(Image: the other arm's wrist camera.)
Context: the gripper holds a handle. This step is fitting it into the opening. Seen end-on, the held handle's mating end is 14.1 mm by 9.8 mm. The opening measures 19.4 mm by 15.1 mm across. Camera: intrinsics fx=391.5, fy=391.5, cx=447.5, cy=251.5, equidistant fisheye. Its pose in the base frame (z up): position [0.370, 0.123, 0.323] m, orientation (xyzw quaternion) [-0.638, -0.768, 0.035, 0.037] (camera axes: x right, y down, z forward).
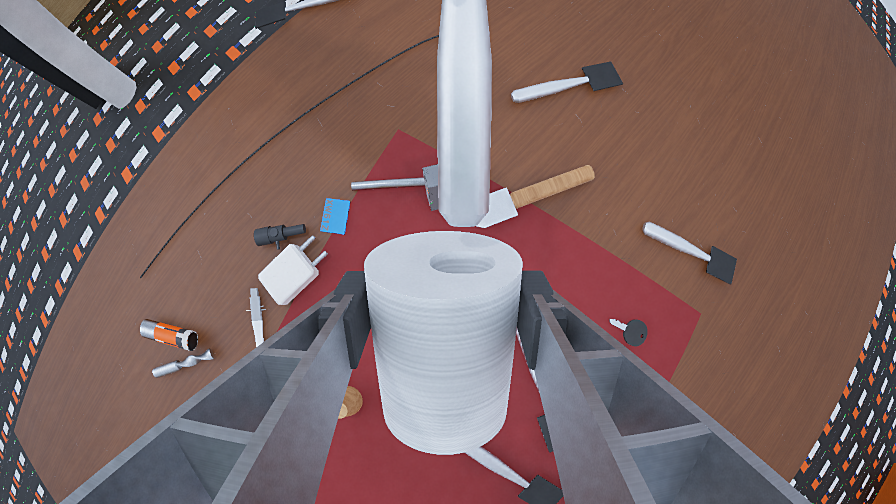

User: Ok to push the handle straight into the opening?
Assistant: Yes. It's lined up and straight, so slide it straight in.
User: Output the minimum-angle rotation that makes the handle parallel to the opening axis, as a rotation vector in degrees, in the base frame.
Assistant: [0, 0, 0]
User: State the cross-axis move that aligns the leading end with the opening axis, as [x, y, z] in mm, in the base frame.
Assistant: [0.3, -0.2, 0.5]
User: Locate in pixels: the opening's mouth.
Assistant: (462, 261)
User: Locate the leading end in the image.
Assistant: (463, 223)
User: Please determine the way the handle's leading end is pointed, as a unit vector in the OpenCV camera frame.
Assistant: [0.00, 0.92, 0.40]
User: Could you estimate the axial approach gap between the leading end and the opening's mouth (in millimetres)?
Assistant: 11.7
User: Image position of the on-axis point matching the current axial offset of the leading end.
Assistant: (462, 223)
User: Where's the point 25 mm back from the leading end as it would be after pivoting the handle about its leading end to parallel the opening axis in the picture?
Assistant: (464, 134)
